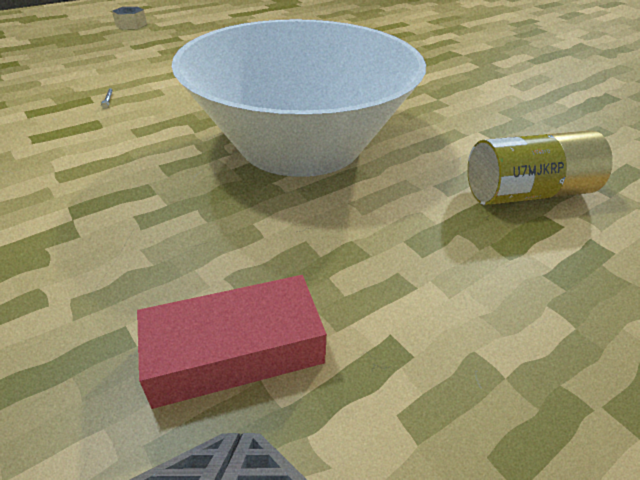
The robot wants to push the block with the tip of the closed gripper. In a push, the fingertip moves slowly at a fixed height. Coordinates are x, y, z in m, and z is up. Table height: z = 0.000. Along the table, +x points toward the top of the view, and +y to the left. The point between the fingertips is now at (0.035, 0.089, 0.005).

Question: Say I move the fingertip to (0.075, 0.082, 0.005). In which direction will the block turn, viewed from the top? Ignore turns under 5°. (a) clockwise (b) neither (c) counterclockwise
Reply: c

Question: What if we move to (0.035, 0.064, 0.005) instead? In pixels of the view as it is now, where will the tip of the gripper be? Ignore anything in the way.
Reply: (321, 450)

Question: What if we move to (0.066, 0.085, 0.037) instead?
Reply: (254, 301)
